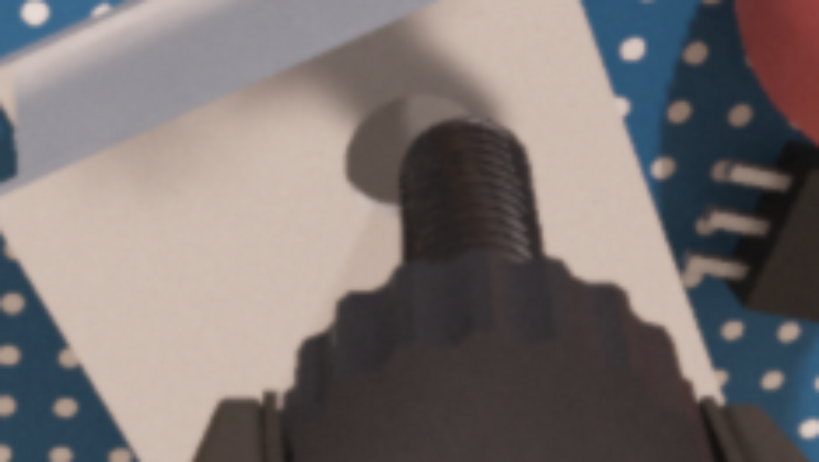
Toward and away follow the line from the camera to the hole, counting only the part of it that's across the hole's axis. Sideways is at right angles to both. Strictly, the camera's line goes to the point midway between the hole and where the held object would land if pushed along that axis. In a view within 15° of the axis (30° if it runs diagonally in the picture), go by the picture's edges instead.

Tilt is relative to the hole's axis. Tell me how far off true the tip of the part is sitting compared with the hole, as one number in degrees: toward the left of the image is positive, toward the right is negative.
-10.5°
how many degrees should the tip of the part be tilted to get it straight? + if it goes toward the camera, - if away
+6.3°
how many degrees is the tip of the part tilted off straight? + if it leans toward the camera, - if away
-6.3°
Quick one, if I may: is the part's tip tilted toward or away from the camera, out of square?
Away
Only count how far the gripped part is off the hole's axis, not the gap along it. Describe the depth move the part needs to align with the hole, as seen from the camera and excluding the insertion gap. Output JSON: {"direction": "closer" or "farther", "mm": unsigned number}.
{"direction": "closer", "mm": 3}
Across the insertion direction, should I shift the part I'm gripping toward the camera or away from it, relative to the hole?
I should shift it toward the camera.
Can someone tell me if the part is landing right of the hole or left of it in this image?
It's landing right of it.
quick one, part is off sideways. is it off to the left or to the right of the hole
to the right
